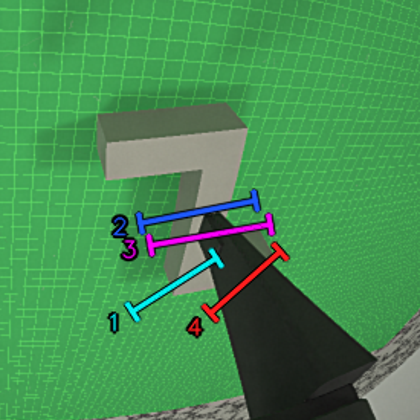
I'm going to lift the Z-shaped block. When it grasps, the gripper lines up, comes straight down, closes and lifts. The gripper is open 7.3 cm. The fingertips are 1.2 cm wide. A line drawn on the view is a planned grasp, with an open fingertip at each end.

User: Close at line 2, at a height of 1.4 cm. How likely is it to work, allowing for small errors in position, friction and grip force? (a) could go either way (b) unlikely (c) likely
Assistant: c
